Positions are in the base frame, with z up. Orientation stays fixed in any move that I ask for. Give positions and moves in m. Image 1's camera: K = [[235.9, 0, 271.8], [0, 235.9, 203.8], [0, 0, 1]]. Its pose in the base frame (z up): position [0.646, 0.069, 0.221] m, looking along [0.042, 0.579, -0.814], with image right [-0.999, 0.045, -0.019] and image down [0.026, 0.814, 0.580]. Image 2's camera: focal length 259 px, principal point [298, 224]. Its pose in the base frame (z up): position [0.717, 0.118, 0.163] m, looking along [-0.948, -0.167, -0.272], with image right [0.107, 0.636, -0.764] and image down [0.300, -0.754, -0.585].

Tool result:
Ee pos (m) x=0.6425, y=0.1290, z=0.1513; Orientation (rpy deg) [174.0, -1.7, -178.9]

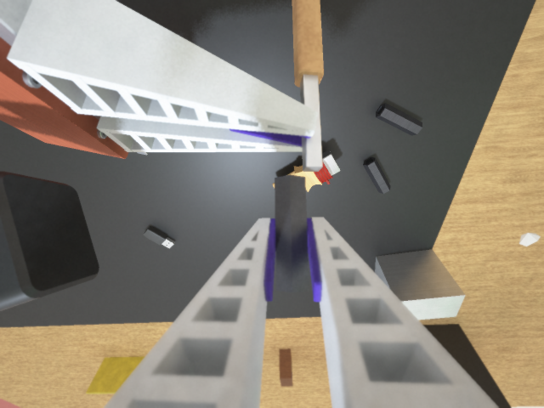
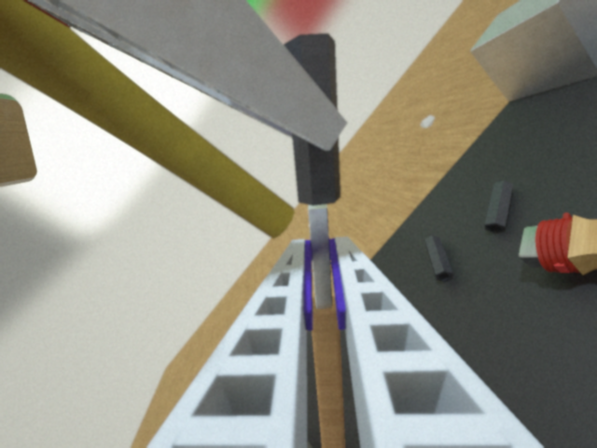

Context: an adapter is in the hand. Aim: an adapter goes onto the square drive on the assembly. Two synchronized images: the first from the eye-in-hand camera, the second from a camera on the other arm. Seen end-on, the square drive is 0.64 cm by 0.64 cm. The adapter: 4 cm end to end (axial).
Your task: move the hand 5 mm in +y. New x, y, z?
x=0.6425, y=0.1340, z=0.1513

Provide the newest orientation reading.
[174.0, -1.7, -178.9]
